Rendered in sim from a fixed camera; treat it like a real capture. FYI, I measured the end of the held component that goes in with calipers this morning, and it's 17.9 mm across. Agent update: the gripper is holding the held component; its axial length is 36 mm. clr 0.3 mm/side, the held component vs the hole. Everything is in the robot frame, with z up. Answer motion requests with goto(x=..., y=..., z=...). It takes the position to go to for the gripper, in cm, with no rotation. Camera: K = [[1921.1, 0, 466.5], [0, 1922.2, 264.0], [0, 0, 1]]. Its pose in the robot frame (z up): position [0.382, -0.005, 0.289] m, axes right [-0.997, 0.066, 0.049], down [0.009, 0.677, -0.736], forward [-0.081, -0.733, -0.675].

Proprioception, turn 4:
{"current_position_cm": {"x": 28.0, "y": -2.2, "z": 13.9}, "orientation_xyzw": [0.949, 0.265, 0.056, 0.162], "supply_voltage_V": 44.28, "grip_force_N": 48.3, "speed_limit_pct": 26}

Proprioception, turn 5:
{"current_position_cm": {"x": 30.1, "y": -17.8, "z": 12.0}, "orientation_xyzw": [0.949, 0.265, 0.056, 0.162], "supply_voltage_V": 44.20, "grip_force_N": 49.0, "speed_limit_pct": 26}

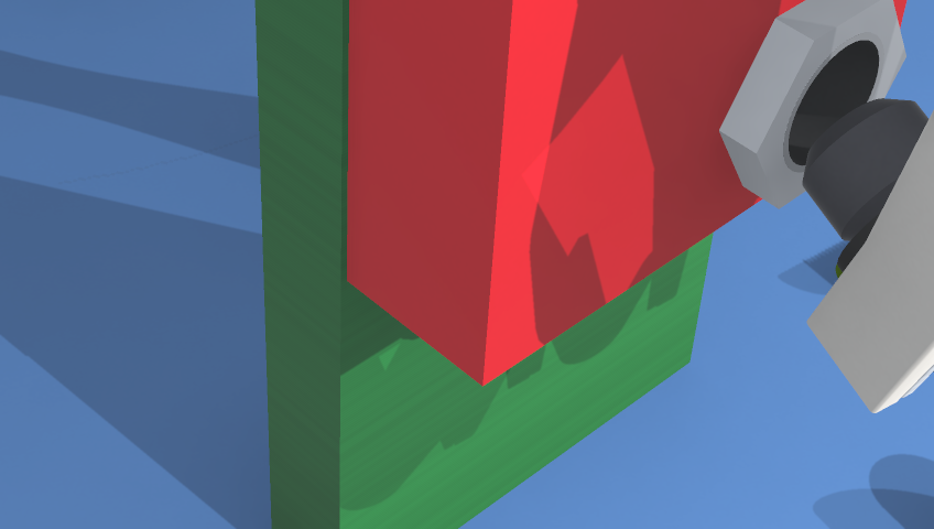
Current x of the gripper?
30.1 cm
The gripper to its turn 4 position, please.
goto(x=28.0, y=-2.2, z=13.9)
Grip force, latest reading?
49.0 N
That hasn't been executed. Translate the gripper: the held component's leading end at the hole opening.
goto(x=30.2, y=-18.2, z=12.1)
